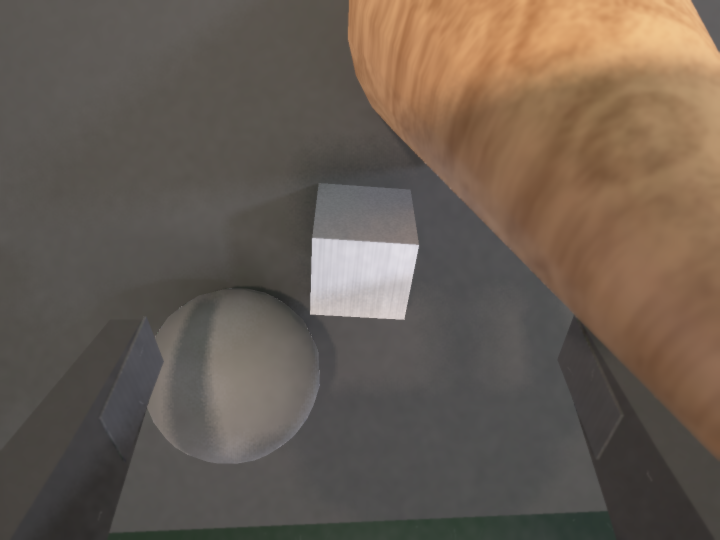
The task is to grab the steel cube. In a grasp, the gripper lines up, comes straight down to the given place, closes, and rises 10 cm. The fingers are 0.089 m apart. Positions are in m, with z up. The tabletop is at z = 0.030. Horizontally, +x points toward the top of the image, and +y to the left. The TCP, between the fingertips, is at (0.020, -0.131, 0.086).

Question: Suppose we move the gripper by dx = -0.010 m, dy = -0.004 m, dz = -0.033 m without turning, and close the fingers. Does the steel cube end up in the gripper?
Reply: Yes
